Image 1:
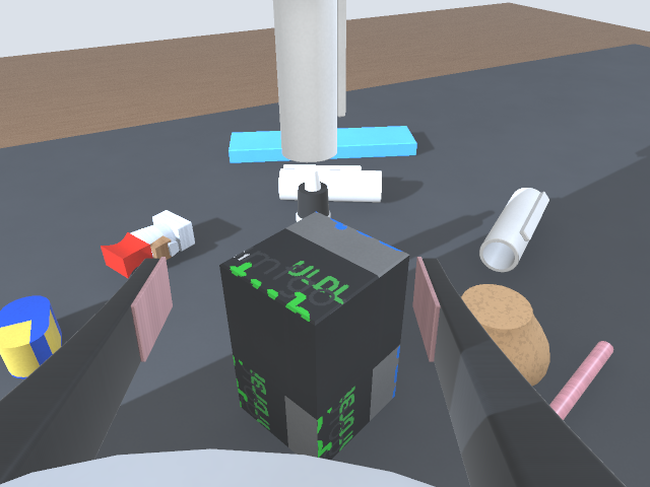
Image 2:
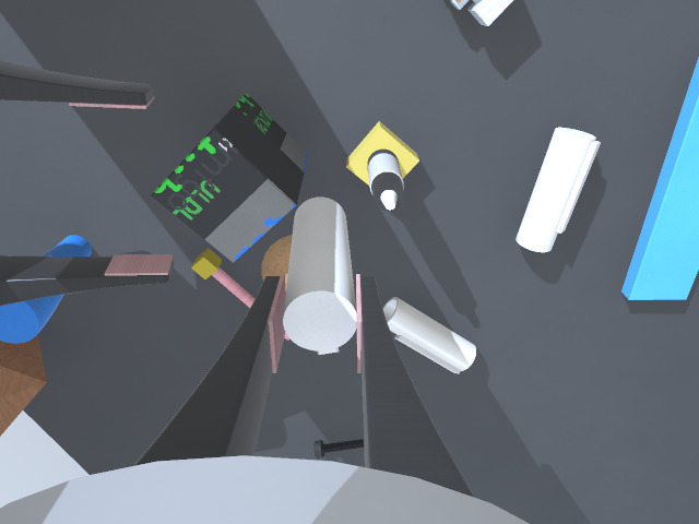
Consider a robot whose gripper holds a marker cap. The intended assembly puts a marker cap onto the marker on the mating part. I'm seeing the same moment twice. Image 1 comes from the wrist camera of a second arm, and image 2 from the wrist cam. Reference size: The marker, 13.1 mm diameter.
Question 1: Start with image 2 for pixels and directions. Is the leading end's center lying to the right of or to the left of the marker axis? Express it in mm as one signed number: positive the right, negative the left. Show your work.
Leading end at [320, 221], marker at [390, 205]
Gap along the axis ≈ 18.7 mm
Pushed straight on, it lands at [322, 200]
Its miss has a component of 67.2 px to the left
Scale that way ≈ 2.64 px/mm
Offset = 67.2 / 2.64 = 25.5 mm
Answer: -25.5
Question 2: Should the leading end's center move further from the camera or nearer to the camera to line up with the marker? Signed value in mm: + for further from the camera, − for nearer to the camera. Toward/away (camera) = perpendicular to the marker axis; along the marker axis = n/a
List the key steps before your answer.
Image 2: leading end at [320, 221], marker at [390, 205]
Image 1: leading end at [309, 152], marker at [312, 169]
Let g be the gap along the axis, d the offset away from image 2's camera, and s the offset to the right in image 2
s ≈ -25.5 mm
In image 2 it looks 0.7 mm out along the axis: 0.4 g + 0.9 d + 0.16 s = 0.7
In image 1 it looks 5.7 mm out along the axis: 0.9 g + 0.04 d + 0.43 s = 5.7
Solving: g = 18.6 mm, d = -3.0 mm
Answer: +3.0
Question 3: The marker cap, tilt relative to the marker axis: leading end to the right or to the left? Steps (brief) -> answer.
Leading end at [320, 221]
50 mm back along its center line: [320, 303]
If it were straight, that would be at [310, 304]
The difference has a component of 10.3 px to the right
At about 3.9 px/mm, that's 10.3 / 3.9 = 2.6 mm
Its rear end leans asin(2.6 / 50) = 3° that way, so its leading end points to the left
Answer: Left
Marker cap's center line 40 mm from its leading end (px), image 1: [305, 19]
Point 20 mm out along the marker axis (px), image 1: [311, 120]
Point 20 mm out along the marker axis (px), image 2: [394, 228]
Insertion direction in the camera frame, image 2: [0.00, -0.50, 0.87]
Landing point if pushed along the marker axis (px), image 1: [310, 202]
